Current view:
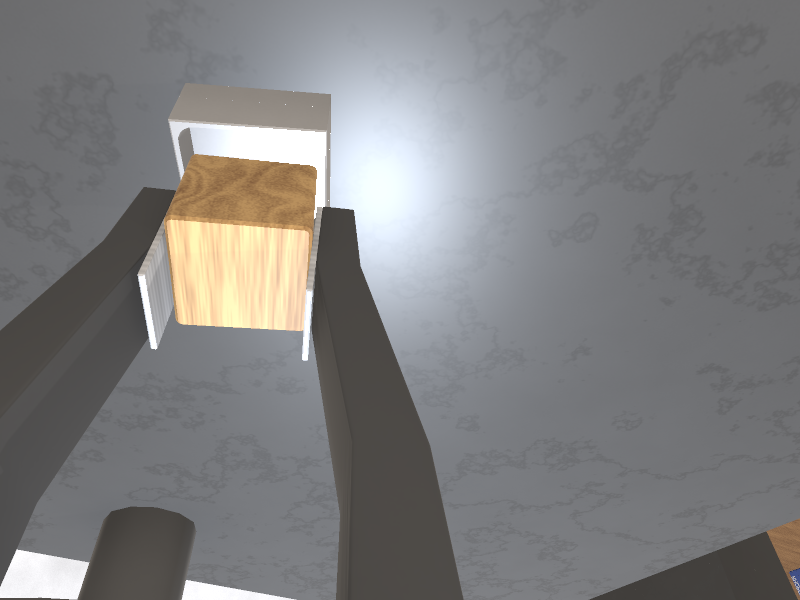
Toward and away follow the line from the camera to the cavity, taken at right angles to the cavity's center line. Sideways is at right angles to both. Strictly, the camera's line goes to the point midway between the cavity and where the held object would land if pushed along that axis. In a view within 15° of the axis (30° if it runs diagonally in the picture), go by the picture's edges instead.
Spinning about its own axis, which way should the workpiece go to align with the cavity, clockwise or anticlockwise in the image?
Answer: It should go anticlockwise.
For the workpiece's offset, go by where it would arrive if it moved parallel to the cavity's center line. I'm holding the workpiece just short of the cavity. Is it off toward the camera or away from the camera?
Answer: It's off toward the camera.
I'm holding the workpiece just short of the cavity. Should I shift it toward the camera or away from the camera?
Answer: I should shift it away from the camera.
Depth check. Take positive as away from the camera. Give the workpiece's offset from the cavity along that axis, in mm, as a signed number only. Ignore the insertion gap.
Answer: -1.3
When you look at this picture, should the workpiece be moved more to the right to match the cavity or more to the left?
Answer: left
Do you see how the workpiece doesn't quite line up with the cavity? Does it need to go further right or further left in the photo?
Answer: It needs to go further left.
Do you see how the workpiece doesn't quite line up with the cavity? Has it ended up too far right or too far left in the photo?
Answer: It's ended up too far right.
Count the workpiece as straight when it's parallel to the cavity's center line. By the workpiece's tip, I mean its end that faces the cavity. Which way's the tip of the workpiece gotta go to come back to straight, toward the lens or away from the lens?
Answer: Toward
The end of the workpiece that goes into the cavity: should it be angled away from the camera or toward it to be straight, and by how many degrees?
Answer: Toward the camera, 7°
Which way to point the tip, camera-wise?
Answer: Toward the camera.
